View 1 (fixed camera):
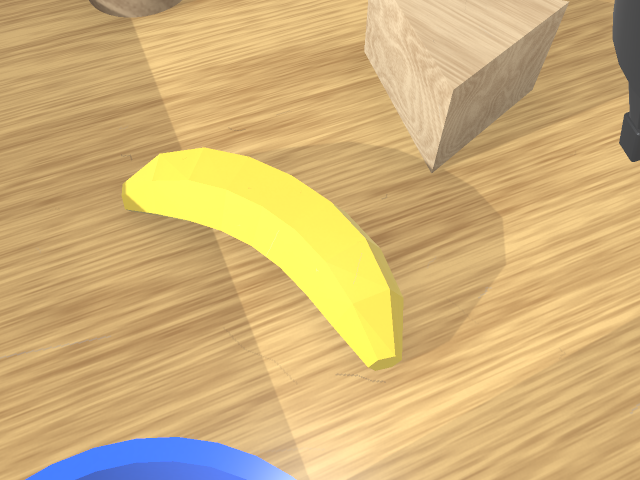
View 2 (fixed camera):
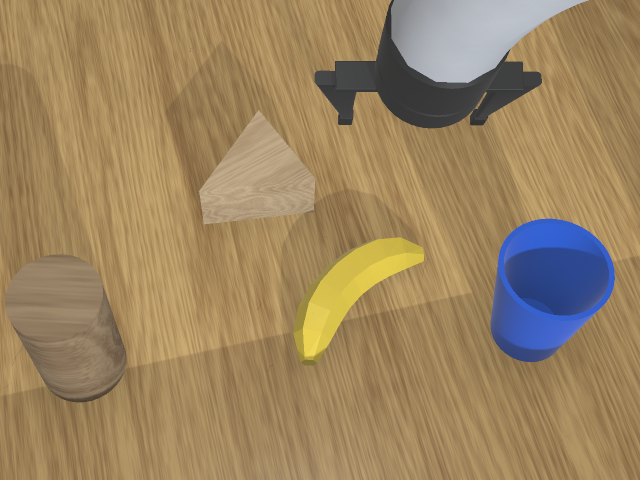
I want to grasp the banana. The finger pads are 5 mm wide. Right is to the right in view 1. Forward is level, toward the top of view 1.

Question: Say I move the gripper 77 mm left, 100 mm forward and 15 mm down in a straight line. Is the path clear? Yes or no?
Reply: No
